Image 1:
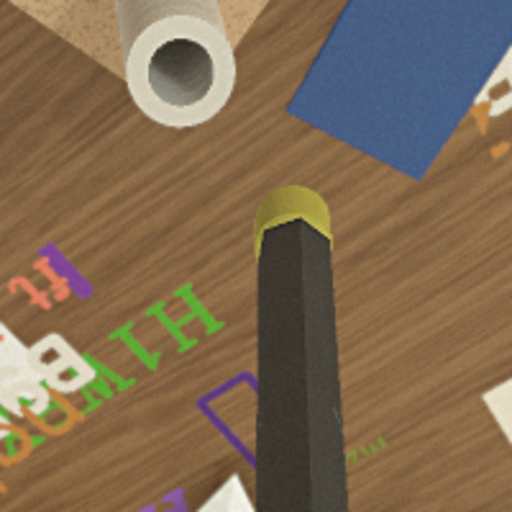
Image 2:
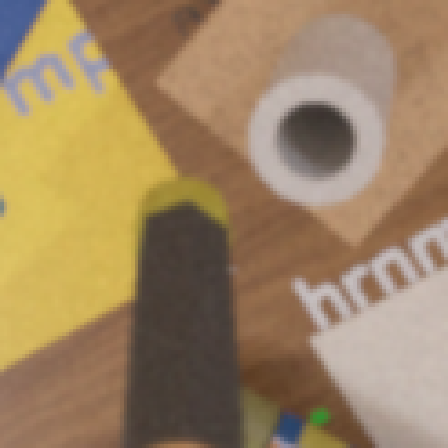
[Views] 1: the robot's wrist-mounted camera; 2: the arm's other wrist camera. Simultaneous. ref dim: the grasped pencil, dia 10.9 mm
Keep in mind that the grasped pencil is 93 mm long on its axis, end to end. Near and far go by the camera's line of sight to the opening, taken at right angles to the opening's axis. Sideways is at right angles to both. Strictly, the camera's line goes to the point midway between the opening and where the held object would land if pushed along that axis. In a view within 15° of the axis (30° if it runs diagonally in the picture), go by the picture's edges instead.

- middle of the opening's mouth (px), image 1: x=181, y=73
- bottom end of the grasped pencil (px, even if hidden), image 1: x=292, y=216
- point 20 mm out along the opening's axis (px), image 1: x=194, y=129
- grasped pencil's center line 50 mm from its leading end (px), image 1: x=299, y=445
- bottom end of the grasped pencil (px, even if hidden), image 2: x=182, y=220
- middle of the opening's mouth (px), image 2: x=315, y=140
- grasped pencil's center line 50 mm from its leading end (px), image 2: x=181, y=390
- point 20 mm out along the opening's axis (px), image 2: x=303, y=180
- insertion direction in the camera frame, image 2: [0.14, -0.19, 0.97]
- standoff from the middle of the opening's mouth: 44.9 mm
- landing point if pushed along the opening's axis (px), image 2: x=231, y=124
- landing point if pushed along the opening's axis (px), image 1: x=249, y=79
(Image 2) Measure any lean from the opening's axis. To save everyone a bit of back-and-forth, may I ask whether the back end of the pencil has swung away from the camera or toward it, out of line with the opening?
Toward
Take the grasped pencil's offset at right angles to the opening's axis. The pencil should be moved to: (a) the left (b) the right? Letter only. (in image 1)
a
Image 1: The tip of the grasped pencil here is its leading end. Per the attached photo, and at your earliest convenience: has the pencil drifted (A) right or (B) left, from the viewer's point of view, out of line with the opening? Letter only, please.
A
